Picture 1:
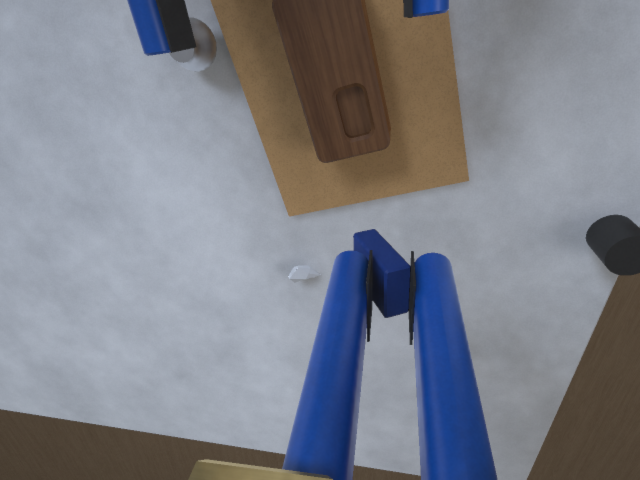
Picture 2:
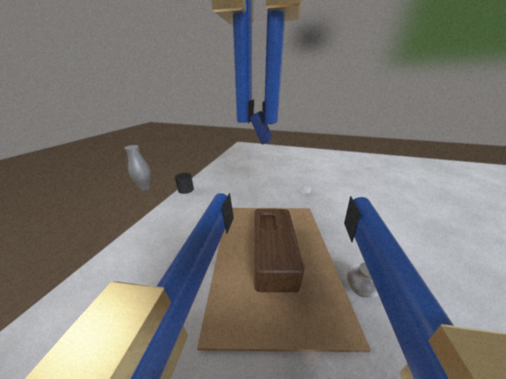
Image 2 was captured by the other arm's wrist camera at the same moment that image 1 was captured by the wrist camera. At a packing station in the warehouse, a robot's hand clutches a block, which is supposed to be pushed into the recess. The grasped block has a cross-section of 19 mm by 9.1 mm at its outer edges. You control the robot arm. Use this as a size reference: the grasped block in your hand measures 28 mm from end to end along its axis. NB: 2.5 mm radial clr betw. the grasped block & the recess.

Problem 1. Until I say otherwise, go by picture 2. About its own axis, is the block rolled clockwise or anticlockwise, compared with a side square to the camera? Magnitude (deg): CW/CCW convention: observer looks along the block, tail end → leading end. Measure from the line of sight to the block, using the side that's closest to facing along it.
Clockwise, 15 degrees
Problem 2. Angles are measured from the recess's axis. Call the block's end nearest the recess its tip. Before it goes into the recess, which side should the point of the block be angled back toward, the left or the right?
It should be angled back toward the left.
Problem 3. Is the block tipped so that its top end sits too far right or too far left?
left
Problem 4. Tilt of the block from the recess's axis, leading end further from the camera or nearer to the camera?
Nearer
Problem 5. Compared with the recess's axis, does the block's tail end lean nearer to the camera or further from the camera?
Further
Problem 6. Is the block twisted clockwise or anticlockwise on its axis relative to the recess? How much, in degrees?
Clockwise, 12 degrees
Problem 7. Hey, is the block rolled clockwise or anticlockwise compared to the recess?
Clockwise
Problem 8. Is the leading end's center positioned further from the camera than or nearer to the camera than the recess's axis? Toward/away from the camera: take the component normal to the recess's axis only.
Further
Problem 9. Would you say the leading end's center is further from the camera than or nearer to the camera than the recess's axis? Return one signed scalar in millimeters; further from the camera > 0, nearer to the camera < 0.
36.3
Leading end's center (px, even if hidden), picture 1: (364, 252)
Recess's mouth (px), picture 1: (353, 113)
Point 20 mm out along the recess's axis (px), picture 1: (349, 123)
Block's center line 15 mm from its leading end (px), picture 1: (381, 272)
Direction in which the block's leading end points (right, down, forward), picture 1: [-0.29, -0.45, 0.85]
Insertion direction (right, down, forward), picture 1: [0.17, -0.50, 0.85]
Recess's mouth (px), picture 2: (268, 220)
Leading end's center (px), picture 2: (267, 140)
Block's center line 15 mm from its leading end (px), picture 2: (261, 126)
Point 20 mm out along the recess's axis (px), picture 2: (269, 204)
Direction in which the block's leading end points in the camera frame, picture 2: [0.44, 0.81, 0.38]
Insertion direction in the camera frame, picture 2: [0.00, 0.86, 0.51]
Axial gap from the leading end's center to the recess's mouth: 72.3 mm
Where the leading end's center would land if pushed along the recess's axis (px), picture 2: (264, 200)
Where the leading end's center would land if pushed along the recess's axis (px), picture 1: (374, 181)
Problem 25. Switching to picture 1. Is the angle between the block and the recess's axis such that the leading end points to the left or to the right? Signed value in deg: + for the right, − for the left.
-26
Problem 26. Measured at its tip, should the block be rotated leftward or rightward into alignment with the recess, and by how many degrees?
Rightward, 26°
